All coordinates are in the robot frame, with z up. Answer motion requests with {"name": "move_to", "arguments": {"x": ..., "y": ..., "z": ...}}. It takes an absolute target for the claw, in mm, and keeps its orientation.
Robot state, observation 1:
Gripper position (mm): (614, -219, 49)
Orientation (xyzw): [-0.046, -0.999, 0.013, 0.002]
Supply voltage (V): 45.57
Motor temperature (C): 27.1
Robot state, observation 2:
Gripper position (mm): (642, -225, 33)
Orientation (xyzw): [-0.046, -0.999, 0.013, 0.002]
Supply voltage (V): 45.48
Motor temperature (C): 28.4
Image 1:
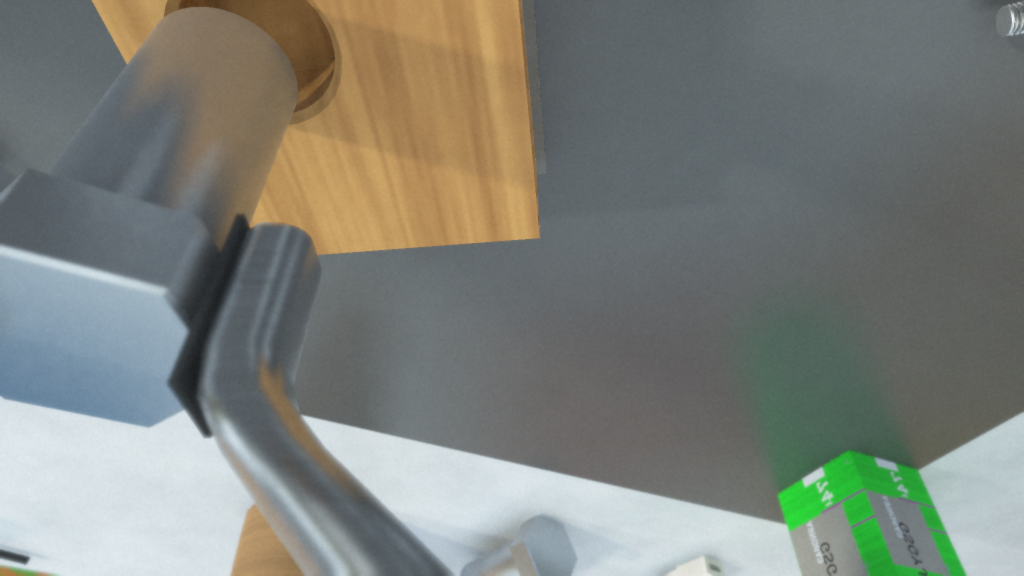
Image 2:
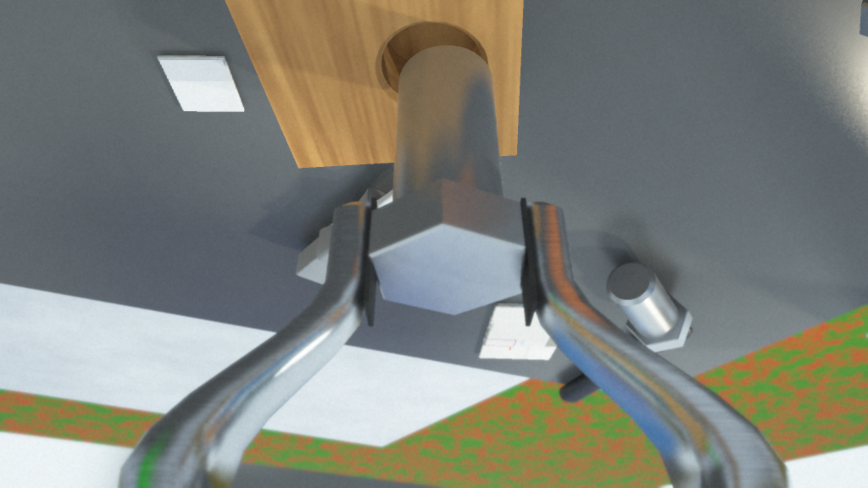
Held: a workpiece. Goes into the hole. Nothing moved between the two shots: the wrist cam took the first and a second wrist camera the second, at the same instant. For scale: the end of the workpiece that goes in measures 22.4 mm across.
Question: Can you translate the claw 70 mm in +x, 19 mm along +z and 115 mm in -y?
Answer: {"name": "move_to", "arguments": {"x": 712, "y": -340, "z": 52}}

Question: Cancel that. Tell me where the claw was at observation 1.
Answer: (614, -219, 49)

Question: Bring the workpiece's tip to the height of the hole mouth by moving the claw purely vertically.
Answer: {"name": "move_to", "arguments": {"x": 642, "y": -225, "z": 29}}
